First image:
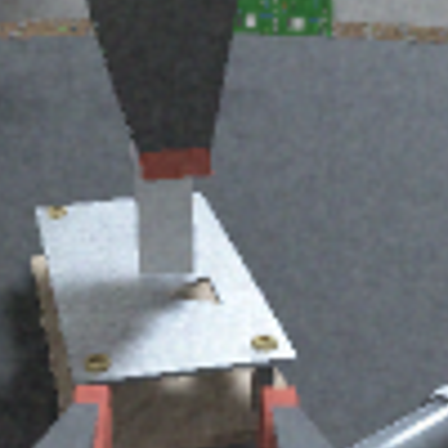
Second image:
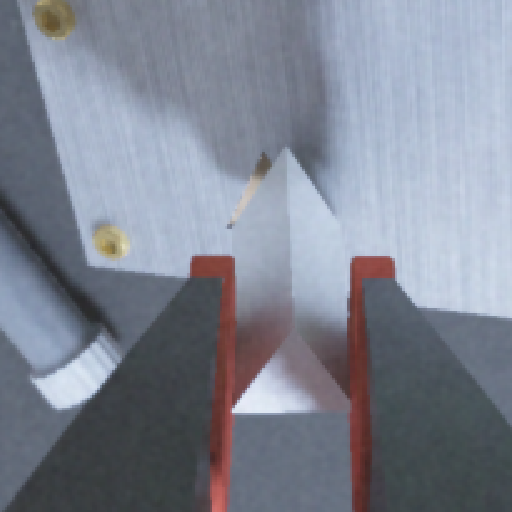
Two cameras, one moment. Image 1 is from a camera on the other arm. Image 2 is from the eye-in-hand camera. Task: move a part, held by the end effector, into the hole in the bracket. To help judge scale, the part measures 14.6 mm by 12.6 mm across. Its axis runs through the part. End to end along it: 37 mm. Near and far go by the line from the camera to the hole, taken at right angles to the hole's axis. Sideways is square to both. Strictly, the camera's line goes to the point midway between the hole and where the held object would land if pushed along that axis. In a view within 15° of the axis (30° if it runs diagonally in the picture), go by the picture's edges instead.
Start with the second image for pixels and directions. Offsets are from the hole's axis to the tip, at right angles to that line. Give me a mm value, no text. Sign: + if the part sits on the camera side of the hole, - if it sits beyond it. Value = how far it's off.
6
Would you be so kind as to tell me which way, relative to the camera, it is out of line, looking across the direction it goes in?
Toward the camera
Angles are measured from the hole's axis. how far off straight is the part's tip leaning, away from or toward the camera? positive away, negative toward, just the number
+10.7°
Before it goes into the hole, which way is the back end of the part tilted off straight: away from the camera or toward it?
The back end is tilted 10.7° toward the camera.
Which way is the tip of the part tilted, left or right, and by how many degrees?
Left, 19.1 degrees
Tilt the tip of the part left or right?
Right
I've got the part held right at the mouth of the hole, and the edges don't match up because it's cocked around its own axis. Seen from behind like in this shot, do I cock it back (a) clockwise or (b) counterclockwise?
b
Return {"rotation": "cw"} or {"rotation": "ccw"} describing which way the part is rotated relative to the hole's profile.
{"rotation": "cw"}
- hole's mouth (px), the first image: (196, 291)
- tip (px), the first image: (175, 270)
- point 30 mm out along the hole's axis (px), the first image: (195, 171)
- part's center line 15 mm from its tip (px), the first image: (172, 207)
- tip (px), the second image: (286, 199)
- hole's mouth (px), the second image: (271, 207)
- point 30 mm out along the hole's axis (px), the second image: (184, 337)
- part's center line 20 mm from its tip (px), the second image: (289, 291)
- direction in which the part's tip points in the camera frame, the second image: [-0.03, -0.69, 0.73]
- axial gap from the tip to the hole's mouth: 4 mm
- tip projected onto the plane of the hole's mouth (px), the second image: (295, 184)
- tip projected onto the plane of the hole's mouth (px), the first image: (175, 285)
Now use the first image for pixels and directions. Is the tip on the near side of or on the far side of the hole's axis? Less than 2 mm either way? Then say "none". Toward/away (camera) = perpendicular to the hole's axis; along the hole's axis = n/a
far side
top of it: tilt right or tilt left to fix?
right
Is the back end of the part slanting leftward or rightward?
It slants leftward.
